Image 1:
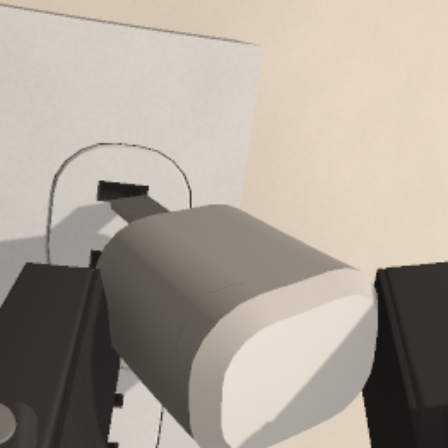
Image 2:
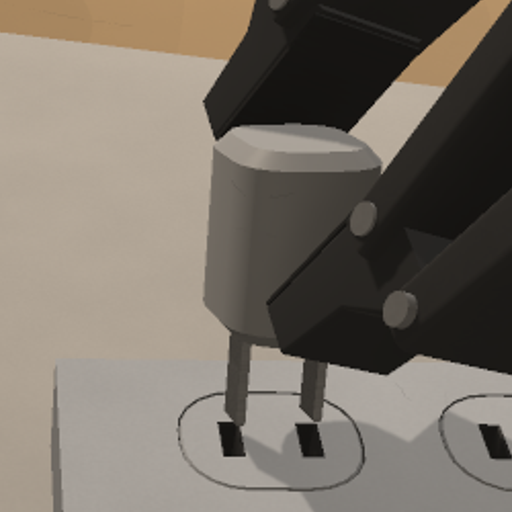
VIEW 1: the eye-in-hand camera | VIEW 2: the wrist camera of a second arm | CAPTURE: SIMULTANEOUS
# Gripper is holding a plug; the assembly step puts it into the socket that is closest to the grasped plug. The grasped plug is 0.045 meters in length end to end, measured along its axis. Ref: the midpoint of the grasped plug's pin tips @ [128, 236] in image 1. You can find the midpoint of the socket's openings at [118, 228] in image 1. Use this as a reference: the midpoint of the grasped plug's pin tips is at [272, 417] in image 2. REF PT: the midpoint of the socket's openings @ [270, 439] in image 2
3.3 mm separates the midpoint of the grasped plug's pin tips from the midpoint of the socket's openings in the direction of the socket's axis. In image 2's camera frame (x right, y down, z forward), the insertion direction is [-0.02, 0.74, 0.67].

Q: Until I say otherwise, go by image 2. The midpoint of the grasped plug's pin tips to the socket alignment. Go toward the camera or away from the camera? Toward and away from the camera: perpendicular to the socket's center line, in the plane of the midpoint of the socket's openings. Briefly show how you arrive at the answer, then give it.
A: Image 2: leading end at [272, 417], socket at [270, 439]
Image 1: leading end at [128, 236], socket at [118, 228]
Let g be the gap along the axis, d the offset away from image 2's camera, and s the offset to the right in image 2
s ≈ -0.4 mm
In image 2 it looks 3.5 mm out along the axis: 0.76 g + 0.65 d = 3.5
In image 1 it looks 1.4 mm across the axis (right is positive): 0.85 d - 0.52 s = 1.4
Solving: g = 3.4 mm, d = 1.4 mm
=> Toward
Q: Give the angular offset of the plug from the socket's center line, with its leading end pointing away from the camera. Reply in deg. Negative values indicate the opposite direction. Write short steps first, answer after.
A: If it were straight, the plug would be seen about 50° from end-on
It's seen about 69° from end-on
Its rear end leans 69 - 50 = 19° away from the camera, so its leading end points toward the camera
=> -19
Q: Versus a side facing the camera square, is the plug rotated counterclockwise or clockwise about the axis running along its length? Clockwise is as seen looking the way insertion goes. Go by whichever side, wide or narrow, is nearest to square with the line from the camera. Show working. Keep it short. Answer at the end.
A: Across its leading end, its midline runs from [229, 419] to [314, 415]
Square to the camera, that would run from [227, 414] to [317, 421]
So it's rolled about 20° counterclockwise
=> Counterclockwise
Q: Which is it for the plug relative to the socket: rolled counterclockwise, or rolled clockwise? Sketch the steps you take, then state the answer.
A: Across its leading end, its midline runs from [229, 419] to [314, 415]
Matched to the socket, that would run from [228, 417] to [316, 418]
So it's rolled about 8° counterclockwise
=> Counterclockwise
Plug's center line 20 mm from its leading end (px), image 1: [189, 287]
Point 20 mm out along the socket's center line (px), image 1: [128, 277]
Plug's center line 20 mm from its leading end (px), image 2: [283, 298]
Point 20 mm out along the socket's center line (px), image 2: [289, 341]
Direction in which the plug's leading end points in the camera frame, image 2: [-0.01, 0.92, 0.39]
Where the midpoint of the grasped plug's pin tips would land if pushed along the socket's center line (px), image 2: [269, 433]
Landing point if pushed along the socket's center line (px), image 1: [127, 229]
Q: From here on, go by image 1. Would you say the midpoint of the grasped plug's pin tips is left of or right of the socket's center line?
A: Right
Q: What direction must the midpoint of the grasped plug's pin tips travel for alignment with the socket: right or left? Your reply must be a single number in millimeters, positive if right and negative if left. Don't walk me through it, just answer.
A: -1.4
